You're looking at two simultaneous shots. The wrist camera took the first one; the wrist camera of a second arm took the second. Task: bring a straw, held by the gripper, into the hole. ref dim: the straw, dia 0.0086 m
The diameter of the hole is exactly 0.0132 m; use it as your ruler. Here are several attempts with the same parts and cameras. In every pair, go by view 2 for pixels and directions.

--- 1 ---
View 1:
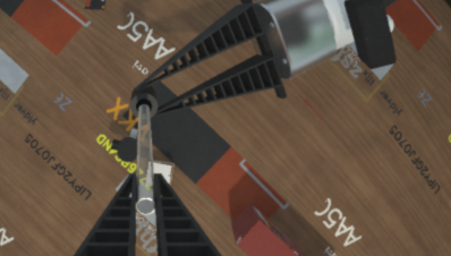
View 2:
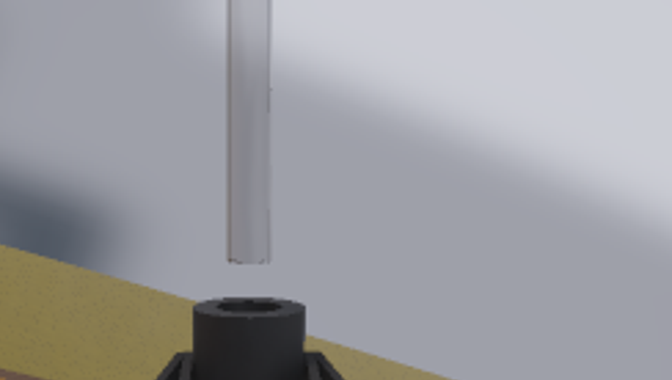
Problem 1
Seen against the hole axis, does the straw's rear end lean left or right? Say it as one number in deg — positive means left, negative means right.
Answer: 0

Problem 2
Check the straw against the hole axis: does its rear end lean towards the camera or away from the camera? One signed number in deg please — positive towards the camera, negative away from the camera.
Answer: 0
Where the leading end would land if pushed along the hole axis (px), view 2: (249, 306)
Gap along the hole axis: 9.0 mm

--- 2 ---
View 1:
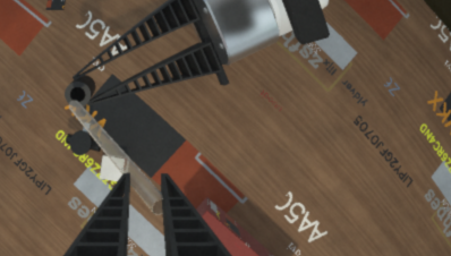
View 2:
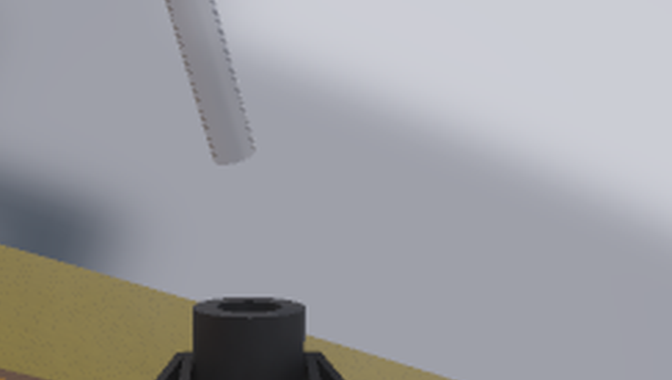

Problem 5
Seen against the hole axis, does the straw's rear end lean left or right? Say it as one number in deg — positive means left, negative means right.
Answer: 15

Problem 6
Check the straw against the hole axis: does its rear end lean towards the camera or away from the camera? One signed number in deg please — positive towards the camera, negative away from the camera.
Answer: 20
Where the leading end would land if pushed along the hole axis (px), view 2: (235, 307)
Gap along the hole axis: 29.8 mm

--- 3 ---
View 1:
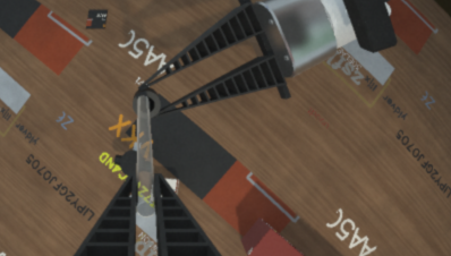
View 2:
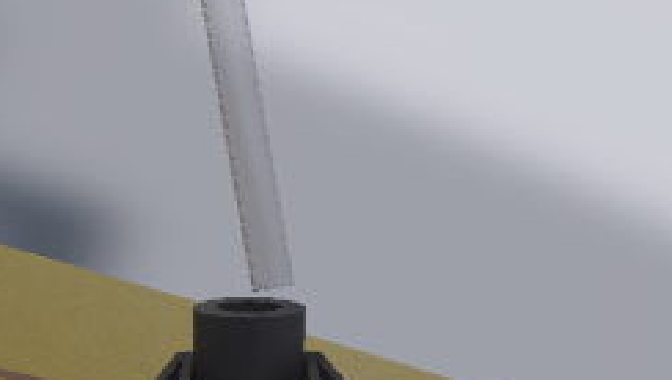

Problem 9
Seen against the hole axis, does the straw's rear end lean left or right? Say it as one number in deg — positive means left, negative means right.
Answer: 10

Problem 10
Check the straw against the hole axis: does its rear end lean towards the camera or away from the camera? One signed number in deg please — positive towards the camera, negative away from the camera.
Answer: -4
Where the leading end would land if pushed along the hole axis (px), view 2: (273, 306)
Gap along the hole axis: 3.8 mm
